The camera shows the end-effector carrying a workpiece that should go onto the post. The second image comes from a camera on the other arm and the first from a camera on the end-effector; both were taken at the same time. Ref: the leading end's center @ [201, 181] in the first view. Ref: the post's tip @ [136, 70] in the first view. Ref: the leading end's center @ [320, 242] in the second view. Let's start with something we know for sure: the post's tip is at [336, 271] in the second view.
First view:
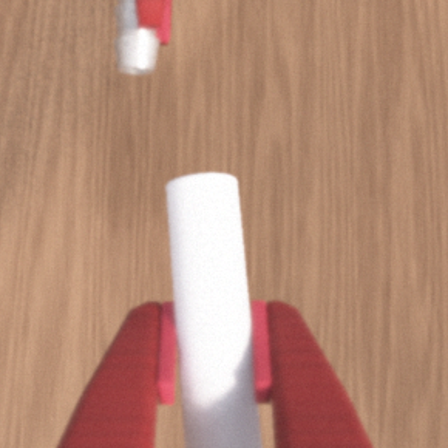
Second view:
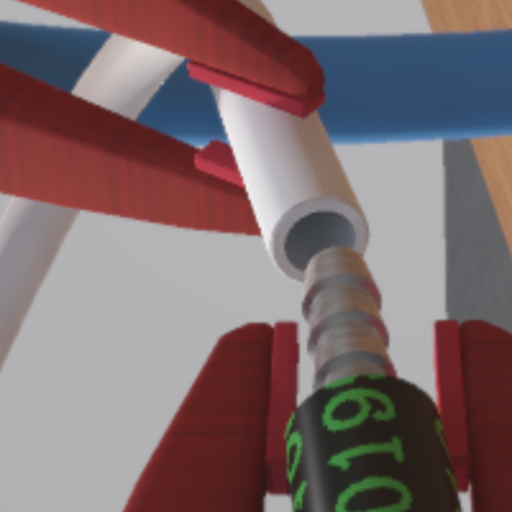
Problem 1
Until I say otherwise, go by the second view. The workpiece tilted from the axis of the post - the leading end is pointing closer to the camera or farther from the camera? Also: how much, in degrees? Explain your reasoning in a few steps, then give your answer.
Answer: Leading end at [320, 242]
20 mm back along its center line: [281, 147]
If it were straight, that would be at [302, 132]
The difference has a component of 9.8 px farther from the camera
At about 7.35 px/mm, that's 9.8 / 7.35 = 1.3 mm
Its back end leans asin(1.3 / 20) = 4° that way, so its leading end points closer to the camera
=> Closer, 4 deg
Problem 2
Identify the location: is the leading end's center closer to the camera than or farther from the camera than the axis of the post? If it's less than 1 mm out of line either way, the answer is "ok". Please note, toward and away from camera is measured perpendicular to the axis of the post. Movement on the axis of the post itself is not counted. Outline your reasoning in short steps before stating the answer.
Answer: The second view: leading end at [320, 242], post at [336, 271]
The first view: leading end at [201, 181], post at [136, 70]
Let g be the gap along the axis, d the offset away from the second view's camera, and s the offset to the right in the second view
s ≈ -1.1 mm
In the second view it looks 3.1 mm out along the axis: 0.63 g - 0.78 d = 3.1
In the first view it looks 16.3 mm out along the axis: 0.97 g + 0.01 d + 0.22 s = 16.3
Solving: g = 17.0 mm, d = 9.7 mm
=> Farther
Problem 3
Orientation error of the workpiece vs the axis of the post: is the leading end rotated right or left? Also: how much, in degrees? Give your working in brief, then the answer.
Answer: Leading end at [320, 242]
20 mm back along its center line: [281, 147]
If it were straight, that would be at [302, 132]
The difference has a component of 23.3 px left
At about 8.89 px/mm, that's 23.3 / 8.89 = 2.6 mm
Its back end leans asin(2.6 / 20) = 7° that way, so its leading end points right
=> Right, 7 deg
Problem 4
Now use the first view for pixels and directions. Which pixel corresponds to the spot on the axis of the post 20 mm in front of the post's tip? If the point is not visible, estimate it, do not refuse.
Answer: [134, 202]
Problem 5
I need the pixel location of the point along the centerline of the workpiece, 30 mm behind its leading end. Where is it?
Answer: [218, 392]
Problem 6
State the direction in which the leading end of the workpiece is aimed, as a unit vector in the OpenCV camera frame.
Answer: [-0.09, -0.94, 0.32]
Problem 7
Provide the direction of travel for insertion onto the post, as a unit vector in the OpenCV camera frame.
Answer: [-0.01, -0.98, 0.20]
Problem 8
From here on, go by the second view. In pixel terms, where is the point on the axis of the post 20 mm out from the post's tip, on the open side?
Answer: [315, 145]
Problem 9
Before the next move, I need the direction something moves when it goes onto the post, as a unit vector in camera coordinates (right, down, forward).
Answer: [0.12, 0.46, -0.88]
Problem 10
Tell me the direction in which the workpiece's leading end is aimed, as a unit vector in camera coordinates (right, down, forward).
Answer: [0.24, 0.38, -0.89]
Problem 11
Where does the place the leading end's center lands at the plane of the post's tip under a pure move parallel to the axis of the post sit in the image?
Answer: [338, 355]
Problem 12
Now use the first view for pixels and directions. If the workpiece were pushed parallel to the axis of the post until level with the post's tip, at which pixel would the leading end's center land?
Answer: [201, 70]
